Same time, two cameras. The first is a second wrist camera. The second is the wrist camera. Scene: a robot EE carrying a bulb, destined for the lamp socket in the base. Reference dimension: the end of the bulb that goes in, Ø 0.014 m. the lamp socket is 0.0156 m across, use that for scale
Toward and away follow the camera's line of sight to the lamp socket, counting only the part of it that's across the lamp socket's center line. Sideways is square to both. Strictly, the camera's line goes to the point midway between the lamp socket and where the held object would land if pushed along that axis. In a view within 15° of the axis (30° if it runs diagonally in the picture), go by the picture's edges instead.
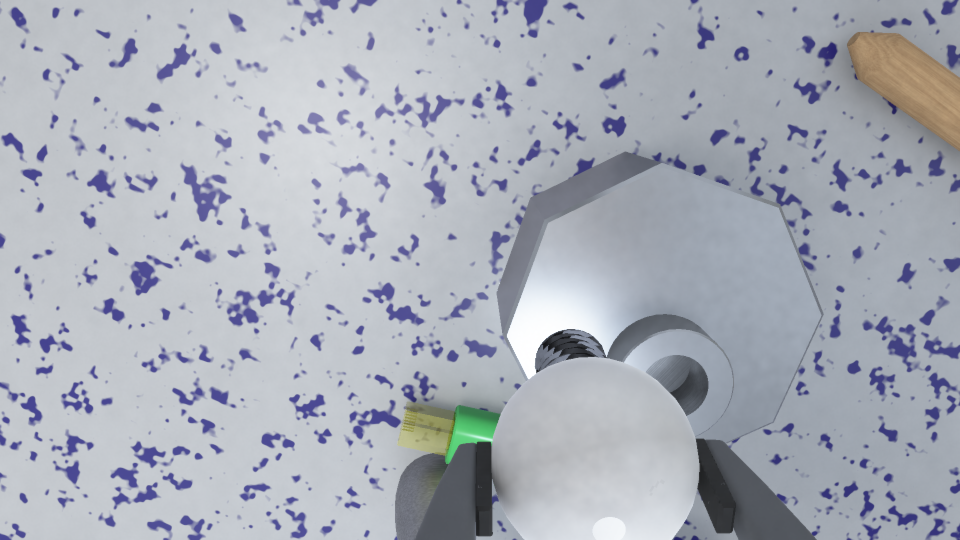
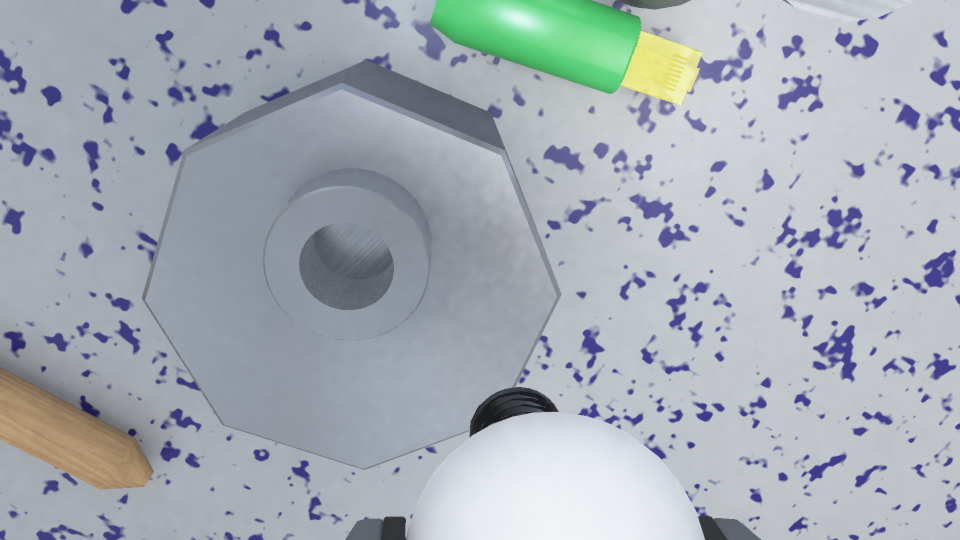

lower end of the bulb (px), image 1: [569, 359]
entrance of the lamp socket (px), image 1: [674, 387]
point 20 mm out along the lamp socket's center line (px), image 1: [701, 424]
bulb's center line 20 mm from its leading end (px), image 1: [582, 416]
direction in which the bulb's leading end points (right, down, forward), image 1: [0.00, -0.36, 0.93]
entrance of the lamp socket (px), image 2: [346, 267]
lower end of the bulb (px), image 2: [516, 429]
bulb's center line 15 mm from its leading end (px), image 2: [530, 481]
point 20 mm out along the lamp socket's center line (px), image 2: [328, 318]
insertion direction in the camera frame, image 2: [-0.04, -0.36, 0.93]
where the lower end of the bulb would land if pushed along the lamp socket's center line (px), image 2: [504, 355]
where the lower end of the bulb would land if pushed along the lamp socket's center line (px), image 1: [555, 324]
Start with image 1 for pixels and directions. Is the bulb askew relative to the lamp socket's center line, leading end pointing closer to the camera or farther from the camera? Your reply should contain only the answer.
closer
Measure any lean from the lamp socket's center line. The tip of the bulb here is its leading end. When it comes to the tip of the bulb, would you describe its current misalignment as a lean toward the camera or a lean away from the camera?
Toward
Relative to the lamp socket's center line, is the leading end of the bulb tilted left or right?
right
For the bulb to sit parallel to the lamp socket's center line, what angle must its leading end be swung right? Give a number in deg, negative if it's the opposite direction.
-5
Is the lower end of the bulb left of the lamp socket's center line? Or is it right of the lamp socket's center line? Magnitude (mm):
16 mm left
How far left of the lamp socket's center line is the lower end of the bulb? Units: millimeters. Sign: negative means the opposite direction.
+16
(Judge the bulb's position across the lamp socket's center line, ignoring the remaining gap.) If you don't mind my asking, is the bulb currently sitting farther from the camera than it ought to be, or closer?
closer
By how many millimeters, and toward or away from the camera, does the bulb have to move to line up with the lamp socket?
27 mm away from the camera.
